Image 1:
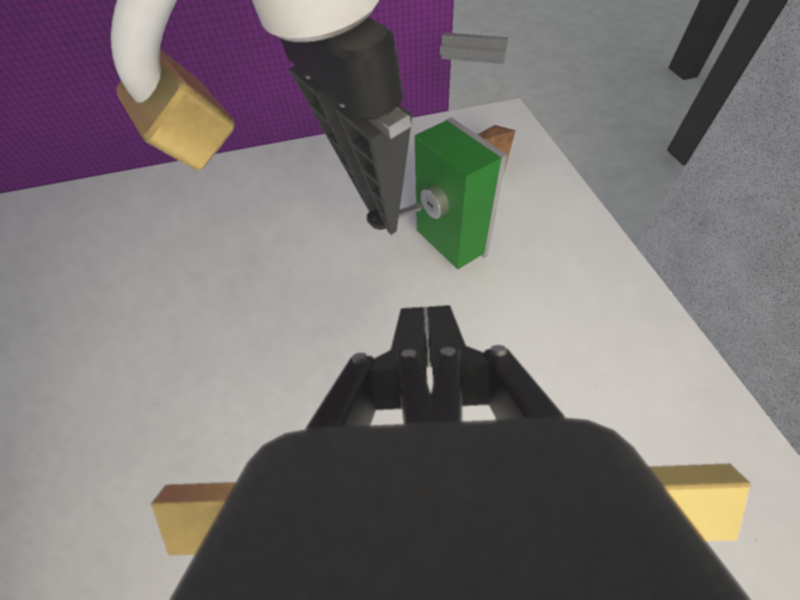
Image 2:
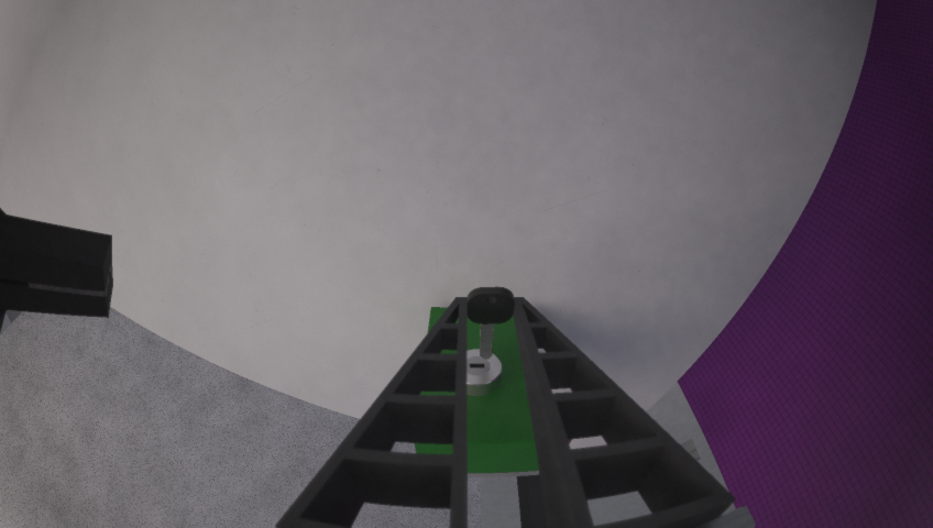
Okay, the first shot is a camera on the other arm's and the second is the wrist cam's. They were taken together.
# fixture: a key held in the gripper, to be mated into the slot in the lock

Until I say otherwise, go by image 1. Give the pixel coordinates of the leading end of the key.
(421, 205)

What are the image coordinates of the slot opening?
(429, 204)

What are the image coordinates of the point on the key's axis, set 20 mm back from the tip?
(399, 212)

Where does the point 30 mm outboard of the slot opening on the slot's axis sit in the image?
(397, 222)

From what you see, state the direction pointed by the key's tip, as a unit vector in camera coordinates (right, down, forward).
[0.81, -0.37, 0.46]

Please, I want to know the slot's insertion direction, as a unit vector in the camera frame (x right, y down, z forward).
[0.81, -0.50, 0.30]

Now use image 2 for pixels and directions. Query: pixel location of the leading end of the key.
(486, 356)

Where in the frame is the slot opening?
(477, 365)

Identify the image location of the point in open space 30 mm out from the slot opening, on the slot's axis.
(478, 317)

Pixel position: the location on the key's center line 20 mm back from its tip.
(488, 331)

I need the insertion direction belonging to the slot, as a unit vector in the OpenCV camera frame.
[0.00, 0.86, 0.51]

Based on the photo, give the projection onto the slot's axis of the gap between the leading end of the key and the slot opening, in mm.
4.7

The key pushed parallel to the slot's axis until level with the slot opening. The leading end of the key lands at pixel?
(486, 363)

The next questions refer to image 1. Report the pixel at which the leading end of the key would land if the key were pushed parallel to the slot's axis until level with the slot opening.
(426, 202)

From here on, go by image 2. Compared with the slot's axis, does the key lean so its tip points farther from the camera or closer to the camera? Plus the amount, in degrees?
12° farther

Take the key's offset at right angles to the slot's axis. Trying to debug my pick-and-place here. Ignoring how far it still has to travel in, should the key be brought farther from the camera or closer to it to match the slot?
Closer

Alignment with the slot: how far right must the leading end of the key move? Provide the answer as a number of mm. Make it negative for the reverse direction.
-4.2
